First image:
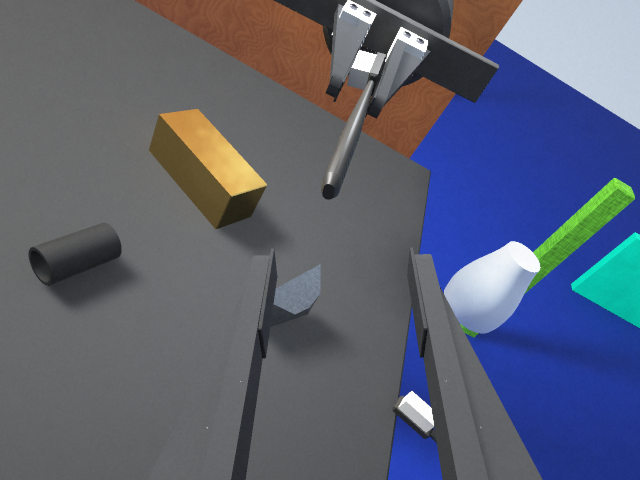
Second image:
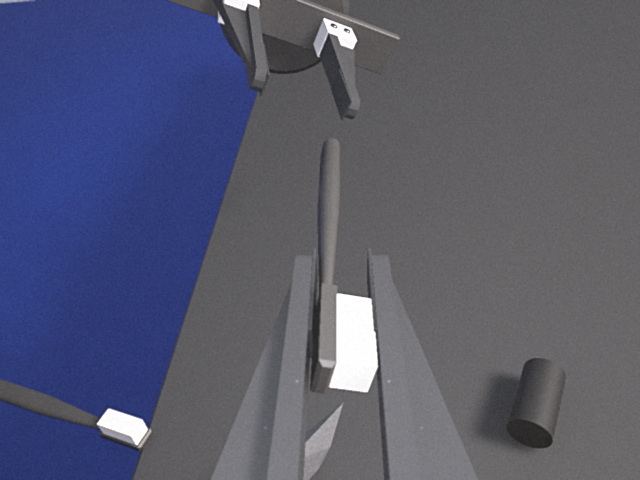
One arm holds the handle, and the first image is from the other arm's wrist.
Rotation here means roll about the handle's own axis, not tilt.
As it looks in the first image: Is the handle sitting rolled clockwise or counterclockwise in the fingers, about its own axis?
Counterclockwise
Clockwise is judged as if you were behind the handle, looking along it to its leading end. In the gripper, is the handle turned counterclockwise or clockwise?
Clockwise
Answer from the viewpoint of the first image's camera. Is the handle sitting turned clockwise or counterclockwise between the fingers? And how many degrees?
12 degrees counterclockwise
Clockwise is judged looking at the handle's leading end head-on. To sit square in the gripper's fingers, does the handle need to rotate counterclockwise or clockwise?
Clockwise
